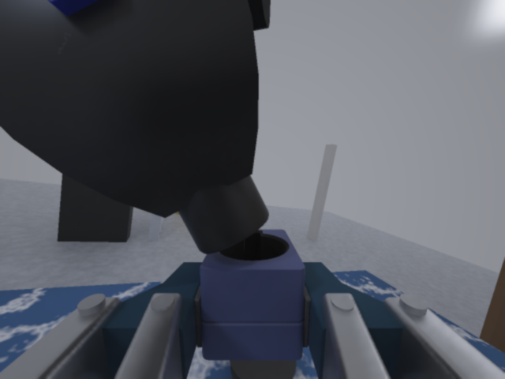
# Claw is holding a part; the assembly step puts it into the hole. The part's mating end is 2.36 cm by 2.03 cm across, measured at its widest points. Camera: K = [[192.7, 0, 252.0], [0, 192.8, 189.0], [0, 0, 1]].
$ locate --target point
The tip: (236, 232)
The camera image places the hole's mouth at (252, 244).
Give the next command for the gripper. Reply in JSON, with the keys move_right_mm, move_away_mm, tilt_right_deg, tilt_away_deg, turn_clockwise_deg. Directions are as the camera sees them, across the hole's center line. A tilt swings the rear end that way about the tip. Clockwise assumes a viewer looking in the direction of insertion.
{"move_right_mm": 4.7, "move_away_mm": 8.6, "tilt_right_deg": 27, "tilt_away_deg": -1, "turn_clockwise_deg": 2}

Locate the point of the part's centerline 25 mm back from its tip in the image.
(191, 146)

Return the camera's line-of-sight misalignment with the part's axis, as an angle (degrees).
77

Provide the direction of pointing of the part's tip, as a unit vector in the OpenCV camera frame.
[0.45, 0.89, 0.08]

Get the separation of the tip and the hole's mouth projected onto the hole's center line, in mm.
6.7

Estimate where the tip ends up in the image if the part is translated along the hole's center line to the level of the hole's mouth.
(236, 256)
